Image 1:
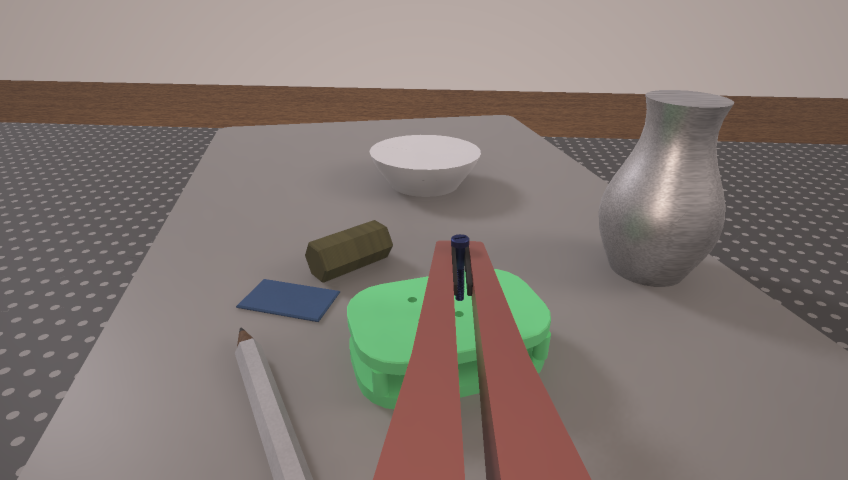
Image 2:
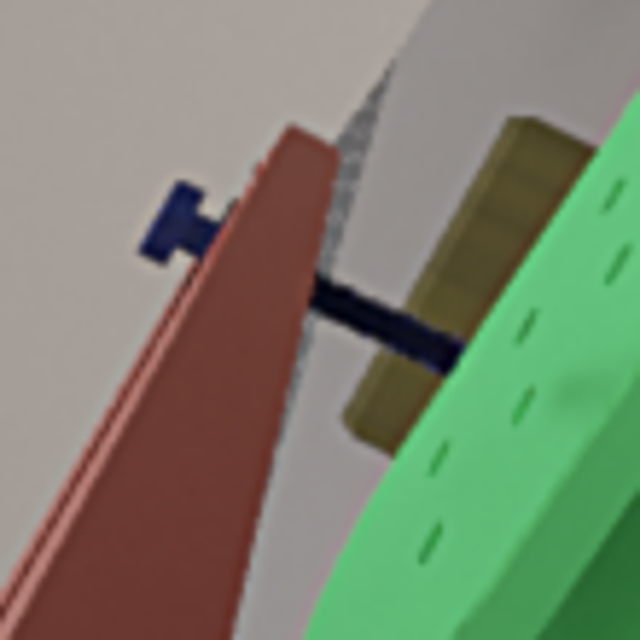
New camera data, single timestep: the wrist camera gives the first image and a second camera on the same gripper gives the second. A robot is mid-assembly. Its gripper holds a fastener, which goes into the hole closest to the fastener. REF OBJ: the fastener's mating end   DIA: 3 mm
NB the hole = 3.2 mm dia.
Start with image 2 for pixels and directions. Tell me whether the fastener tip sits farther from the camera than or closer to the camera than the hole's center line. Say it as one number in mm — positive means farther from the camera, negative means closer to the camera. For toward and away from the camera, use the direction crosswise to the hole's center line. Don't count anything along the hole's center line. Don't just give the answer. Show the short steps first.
Image 2: tip at (457, 361), hole at (523, 405)
Image 1: tip at (459, 298), hole at (458, 313)
Let g be the gap along the axis, d the offset away from image 2's camera, and s the offset downward in image 2
s ≈ -0.6 mm
In image 2 it looks 5.4 mm out along the axis: 0.97 g + 0.23 d = 5.4
In image 1 it looks 0.0 mm across the axis (right is positive): -0.73 d - 0.68 s = 0.0
Solving: g = 5.4 mm, d = 0.6 mm
So: 0.6
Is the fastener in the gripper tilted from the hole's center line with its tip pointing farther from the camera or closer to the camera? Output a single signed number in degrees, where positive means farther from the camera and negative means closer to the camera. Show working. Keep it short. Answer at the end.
If it were straight, the fastener would be seen about 79° from end-on
It's seen about 81° from end-on
Its tail end leans 81 - 79 = 2° farther from the camera, so its tip points closer to the camera
So: -2
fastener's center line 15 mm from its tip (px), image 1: (460, 258)
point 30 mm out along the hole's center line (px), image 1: (463, 233)
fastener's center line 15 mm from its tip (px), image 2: (257, 264)
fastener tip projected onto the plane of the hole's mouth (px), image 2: (526, 395)
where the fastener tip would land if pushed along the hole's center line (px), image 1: (458, 312)
